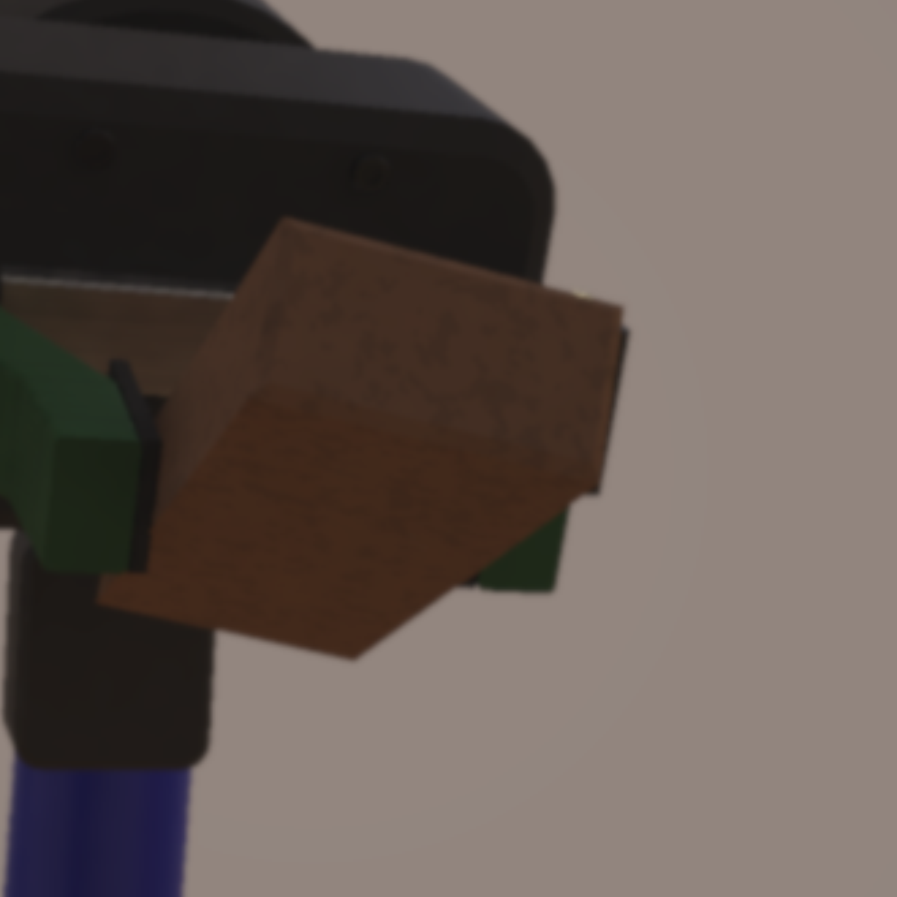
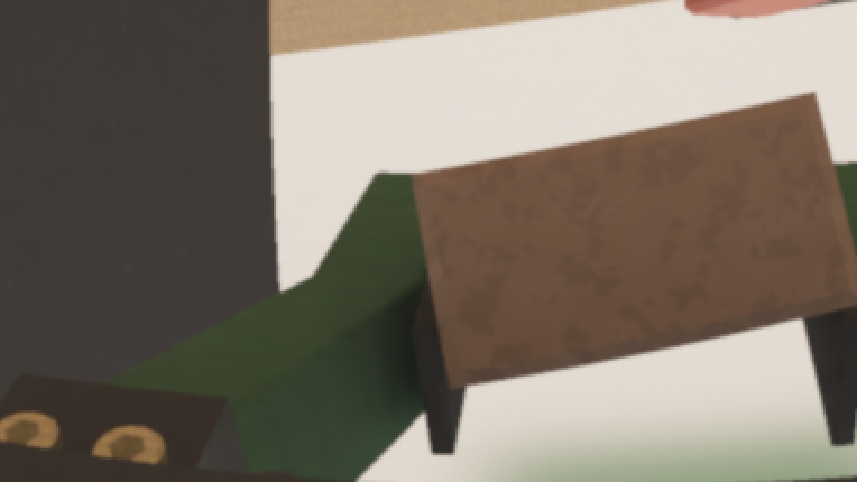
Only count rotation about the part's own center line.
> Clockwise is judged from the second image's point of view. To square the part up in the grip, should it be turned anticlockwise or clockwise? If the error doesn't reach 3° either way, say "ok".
clockwise
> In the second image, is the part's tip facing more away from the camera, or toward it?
away
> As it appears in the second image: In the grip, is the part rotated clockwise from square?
no
